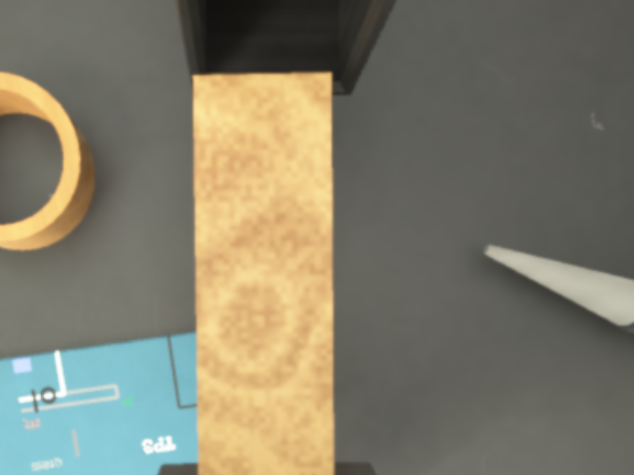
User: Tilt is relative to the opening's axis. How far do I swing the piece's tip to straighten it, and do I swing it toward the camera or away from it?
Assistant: 3°, toward the camera

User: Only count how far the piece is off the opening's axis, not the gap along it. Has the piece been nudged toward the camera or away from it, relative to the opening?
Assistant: Away from it

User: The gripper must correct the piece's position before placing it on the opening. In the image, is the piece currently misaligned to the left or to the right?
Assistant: To the left

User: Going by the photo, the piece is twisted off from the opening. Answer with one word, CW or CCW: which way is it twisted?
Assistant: CCW

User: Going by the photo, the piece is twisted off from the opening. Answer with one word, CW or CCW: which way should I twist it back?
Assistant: CW

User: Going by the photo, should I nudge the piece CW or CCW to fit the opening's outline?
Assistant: Nudge it 3° CW.
